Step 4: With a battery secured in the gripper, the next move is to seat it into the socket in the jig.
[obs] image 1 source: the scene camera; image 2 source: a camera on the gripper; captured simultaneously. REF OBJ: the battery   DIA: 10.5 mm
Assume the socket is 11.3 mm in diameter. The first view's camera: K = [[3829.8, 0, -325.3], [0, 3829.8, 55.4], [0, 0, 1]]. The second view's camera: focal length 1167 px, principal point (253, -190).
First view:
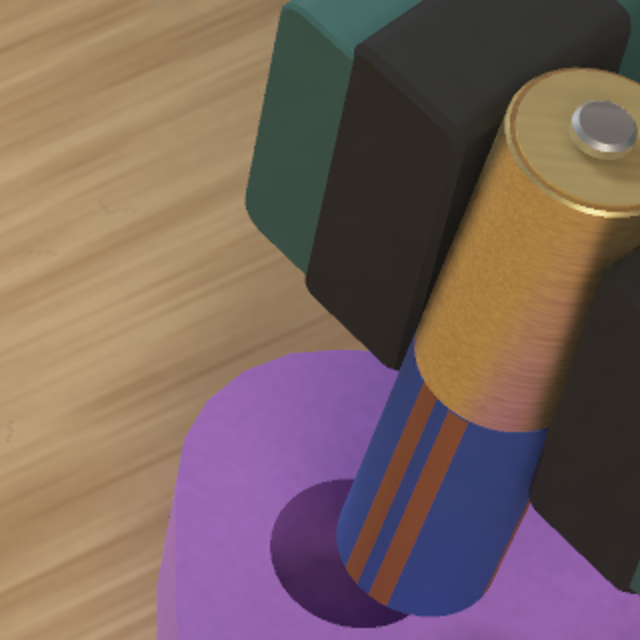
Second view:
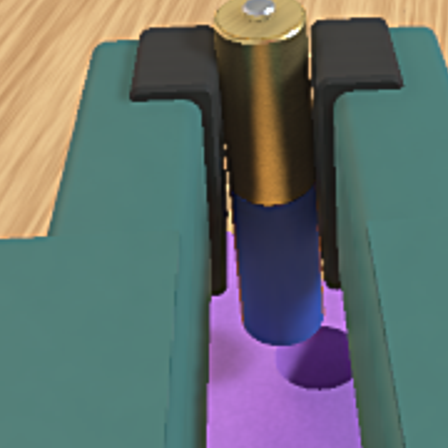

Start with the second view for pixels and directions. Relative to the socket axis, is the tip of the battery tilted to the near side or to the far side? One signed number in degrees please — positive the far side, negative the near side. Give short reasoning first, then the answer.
Tip at (282, 315)
30 mm back along its center line: (267, 118)
If it were straight, that would be at (272, 102)
The difference has a component of 13.8 px to the near side
At about 4.5 px/mm, that's 13.8 / 4.5 = 3.1 mm
Its back end leans asin(3.1 / 30) = 6° that way, so its tip points to the far side
Final answer: 6

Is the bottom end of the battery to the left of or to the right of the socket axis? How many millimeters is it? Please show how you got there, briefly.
Tip at (282, 315), socket at (318, 356)
Gap along the axis ≈ 6.6 mm
Pushed straight in, it lands at (284, 358)
Its miss has a component of 33.9 px left
Scale that way ≈ 7.87 px/mm
Offset = 33.9 / 7.87 = 4.3 mm
Final answer: 4.3 mm left

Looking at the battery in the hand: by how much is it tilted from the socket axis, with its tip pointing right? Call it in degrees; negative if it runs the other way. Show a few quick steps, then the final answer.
Tip at (282, 315)
30 mm back along its center line: (267, 118)
If it were straight, that would be at (272, 102)
The difference has a component of 5.6 px left
At about 8.54 px/mm, that's 5.6 / 8.54 = 0.7 mm
Its back end leans asin(0.7 / 30) = 1° that way, so its tip points right
Final answer: 1
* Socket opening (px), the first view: (354, 552)
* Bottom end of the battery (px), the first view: (415, 549)
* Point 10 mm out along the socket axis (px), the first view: (375, 477)
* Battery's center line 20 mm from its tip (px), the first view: (492, 376)
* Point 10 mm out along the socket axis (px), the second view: (316, 290)
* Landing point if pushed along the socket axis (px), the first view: (401, 597)

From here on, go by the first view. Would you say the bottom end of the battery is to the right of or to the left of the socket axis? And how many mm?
3.7 mm right

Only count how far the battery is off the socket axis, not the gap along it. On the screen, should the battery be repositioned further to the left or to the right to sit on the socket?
It should be repositioned further to the left.
